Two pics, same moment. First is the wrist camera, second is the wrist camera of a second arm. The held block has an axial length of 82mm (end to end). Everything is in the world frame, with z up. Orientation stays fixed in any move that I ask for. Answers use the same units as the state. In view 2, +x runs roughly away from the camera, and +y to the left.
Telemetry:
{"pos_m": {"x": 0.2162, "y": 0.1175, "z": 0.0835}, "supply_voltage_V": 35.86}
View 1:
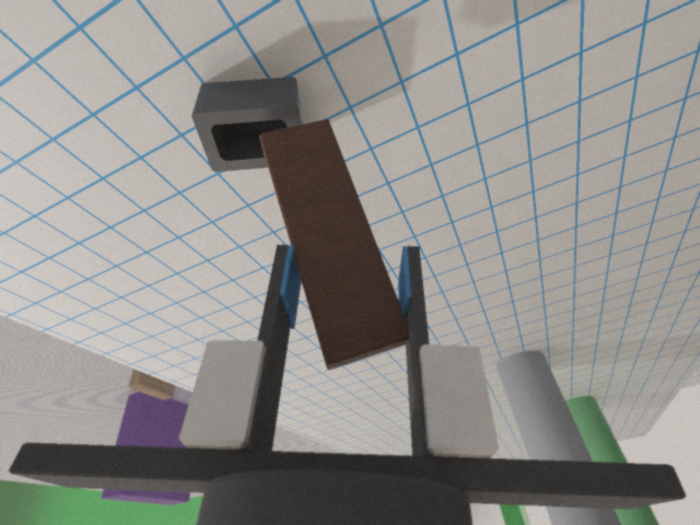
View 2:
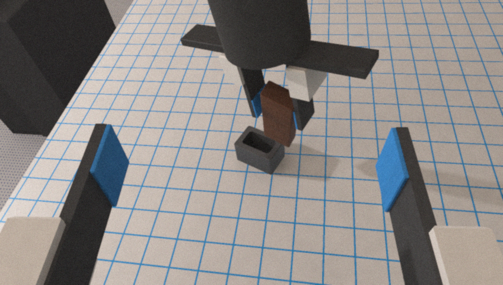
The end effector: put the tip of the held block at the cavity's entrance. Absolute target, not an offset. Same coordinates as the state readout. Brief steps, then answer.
Now at {"x": 0.2162, "y": 0.1175, "z": 0.0835}
Move by {"x": 0.0036, "y": 0.0191, "z": -0.0116}
x: 0.2162 + 0.0036 = 0.2198
y: 0.1175 + 0.0191 = 0.1366
z: 0.0835 - 0.0116 = 0.0719
Final answer: {"x": 0.2198, "y": 0.1366, "z": 0.0719}

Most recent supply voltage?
35.86 V

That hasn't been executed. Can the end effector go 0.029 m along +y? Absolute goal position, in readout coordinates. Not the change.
{"x": 0.2162, "y": 0.1465, "z": 0.0835}
